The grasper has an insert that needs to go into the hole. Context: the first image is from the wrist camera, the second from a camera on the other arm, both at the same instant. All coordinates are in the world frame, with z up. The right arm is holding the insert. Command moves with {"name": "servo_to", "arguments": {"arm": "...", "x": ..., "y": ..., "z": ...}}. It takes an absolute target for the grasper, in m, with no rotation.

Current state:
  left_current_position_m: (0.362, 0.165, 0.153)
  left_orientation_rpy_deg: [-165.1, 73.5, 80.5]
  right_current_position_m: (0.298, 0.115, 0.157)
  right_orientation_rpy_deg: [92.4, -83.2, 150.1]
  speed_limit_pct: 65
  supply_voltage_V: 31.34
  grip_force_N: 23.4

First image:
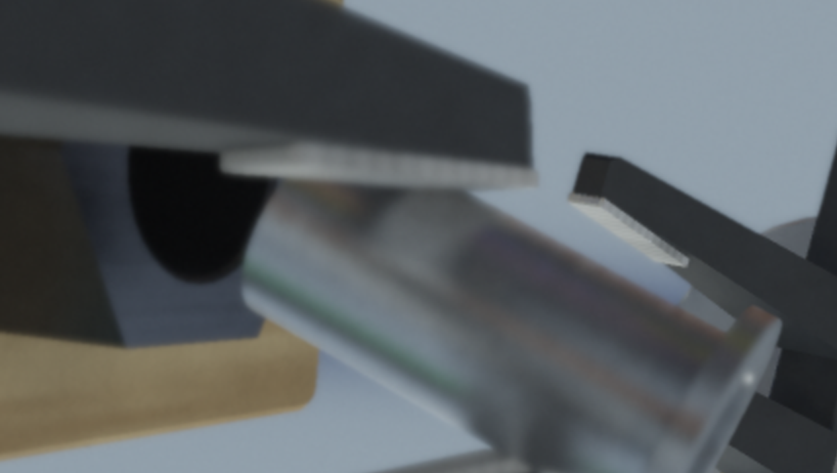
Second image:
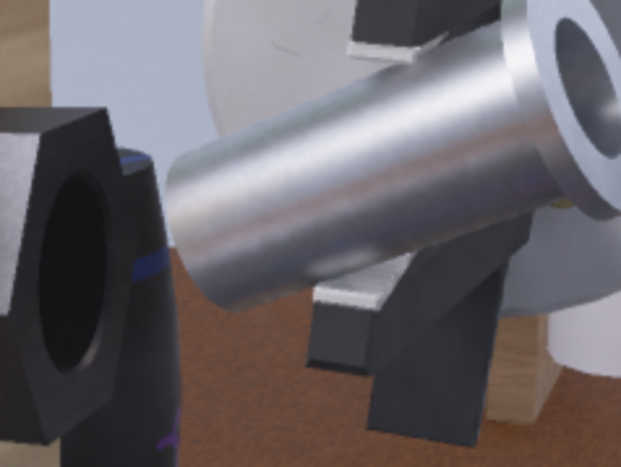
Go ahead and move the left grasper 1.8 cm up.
{"name": "servo_to", "arguments": {"arm": "left", "x": 0.362, "y": 0.165, "z": 0.171}}
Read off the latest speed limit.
65%
